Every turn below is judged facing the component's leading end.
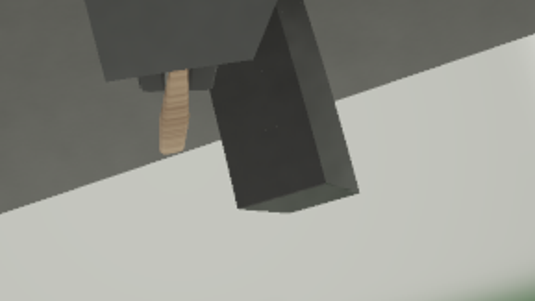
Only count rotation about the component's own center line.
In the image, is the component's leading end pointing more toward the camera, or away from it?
Away
